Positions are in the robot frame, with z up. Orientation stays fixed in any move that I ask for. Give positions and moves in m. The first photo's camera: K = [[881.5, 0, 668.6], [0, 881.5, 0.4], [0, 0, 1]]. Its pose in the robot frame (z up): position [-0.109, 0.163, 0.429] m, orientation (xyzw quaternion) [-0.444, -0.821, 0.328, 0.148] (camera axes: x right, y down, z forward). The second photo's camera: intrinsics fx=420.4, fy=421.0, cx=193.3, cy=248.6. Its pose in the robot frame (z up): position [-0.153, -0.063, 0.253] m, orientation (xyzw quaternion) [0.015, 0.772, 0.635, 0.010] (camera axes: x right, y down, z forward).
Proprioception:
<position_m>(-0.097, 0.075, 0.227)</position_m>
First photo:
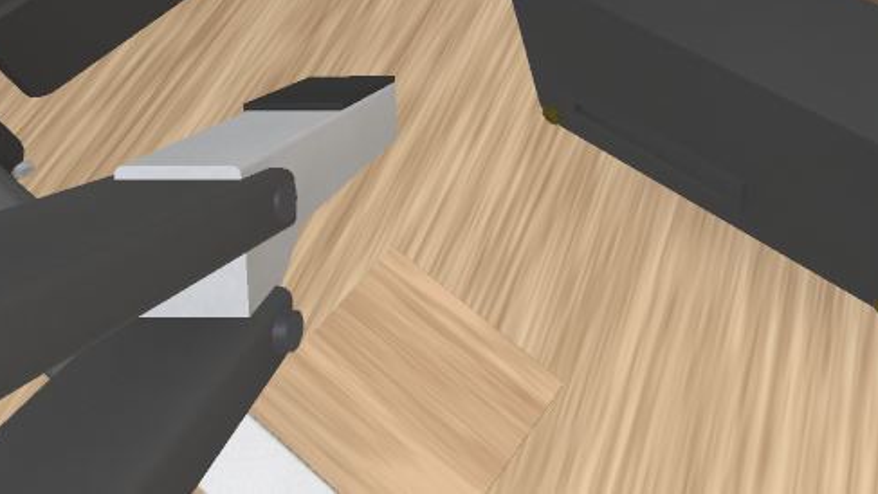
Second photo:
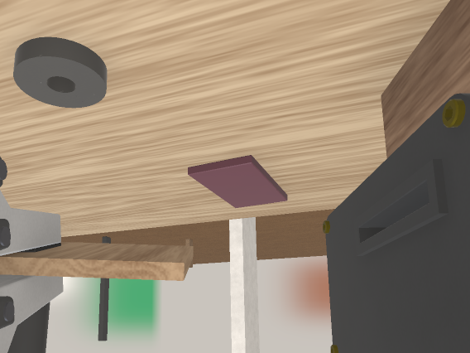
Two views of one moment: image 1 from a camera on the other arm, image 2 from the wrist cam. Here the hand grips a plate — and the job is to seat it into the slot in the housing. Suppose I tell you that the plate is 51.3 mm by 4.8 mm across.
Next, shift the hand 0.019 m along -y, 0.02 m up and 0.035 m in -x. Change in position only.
(-0.035, -0.019, 0.020)

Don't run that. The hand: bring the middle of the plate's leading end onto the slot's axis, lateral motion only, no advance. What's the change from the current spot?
(0.000, 0.002, -0.014)
